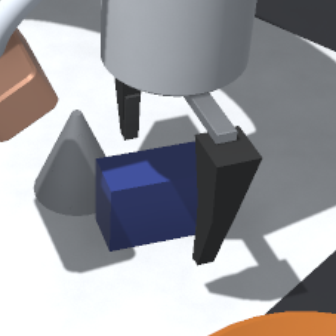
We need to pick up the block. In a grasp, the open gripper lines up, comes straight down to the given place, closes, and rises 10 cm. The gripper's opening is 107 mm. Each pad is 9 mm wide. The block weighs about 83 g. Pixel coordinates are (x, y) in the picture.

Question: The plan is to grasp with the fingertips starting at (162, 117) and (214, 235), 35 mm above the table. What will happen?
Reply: It's held firmly, and lifts cleanly.
